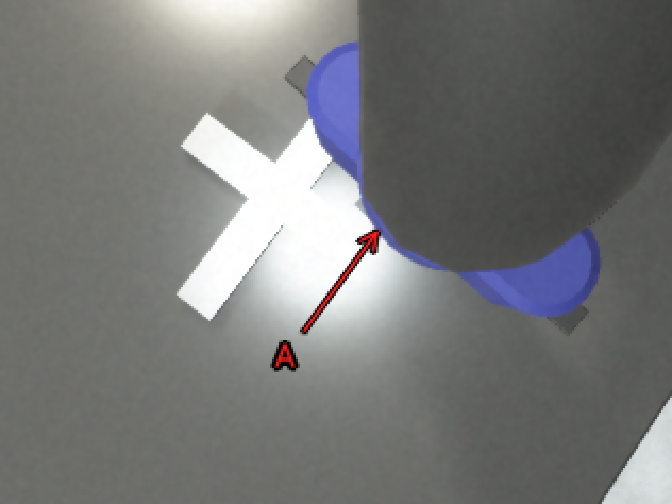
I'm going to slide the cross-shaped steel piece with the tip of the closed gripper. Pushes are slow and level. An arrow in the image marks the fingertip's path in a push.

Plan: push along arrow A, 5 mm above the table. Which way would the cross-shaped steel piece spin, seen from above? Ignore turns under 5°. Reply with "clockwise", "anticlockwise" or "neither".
anticlockwise
